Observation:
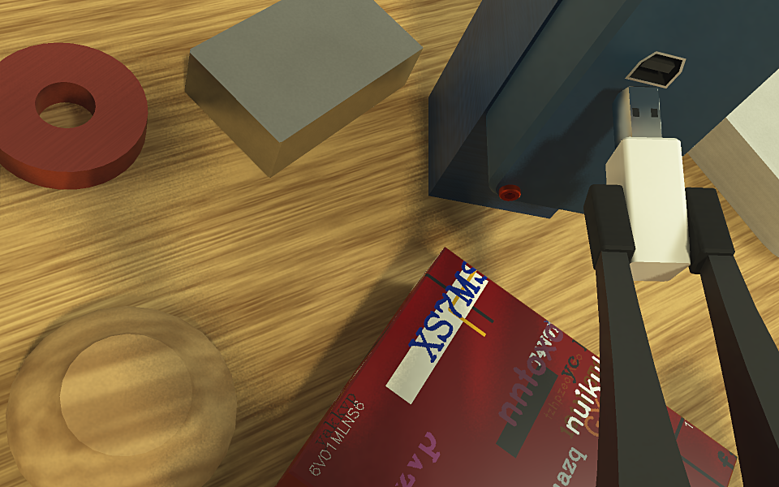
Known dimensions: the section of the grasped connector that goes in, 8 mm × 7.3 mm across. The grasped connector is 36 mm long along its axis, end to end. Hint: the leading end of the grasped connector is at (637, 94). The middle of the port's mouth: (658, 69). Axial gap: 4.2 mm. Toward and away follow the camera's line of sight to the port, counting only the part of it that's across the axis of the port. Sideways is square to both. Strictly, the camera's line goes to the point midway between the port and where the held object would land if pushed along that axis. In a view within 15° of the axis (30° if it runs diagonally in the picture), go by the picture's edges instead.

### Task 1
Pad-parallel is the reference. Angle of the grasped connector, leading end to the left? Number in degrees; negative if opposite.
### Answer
0.5
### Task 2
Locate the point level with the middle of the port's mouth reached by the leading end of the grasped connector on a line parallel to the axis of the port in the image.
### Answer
(634, 78)
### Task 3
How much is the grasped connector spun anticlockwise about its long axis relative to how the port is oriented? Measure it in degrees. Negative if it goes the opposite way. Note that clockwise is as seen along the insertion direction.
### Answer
16.2
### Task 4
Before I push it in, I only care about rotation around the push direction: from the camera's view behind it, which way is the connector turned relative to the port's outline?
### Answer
Counterclockwise
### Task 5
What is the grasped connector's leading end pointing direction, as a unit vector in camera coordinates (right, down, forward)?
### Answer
[0.02, -0.95, 0.30]
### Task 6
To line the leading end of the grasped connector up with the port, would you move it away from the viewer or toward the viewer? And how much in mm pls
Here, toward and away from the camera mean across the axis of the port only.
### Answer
1 mm toward
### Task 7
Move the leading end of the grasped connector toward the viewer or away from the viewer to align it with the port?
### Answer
Toward
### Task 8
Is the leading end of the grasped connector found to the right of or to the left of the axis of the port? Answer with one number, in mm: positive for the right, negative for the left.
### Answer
-5
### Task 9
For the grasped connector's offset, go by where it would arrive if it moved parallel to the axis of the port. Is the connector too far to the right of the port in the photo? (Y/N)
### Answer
N
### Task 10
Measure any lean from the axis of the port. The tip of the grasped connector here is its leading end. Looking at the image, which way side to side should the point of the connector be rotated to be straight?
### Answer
Left
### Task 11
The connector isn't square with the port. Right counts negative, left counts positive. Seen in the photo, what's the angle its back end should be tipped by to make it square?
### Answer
-4.1°
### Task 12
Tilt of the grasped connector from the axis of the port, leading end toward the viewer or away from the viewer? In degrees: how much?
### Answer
10.9 degrees toward
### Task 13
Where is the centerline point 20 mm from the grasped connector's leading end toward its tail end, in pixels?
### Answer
(644, 189)
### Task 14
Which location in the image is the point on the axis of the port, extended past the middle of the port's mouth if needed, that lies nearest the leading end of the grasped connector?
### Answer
(661, 86)
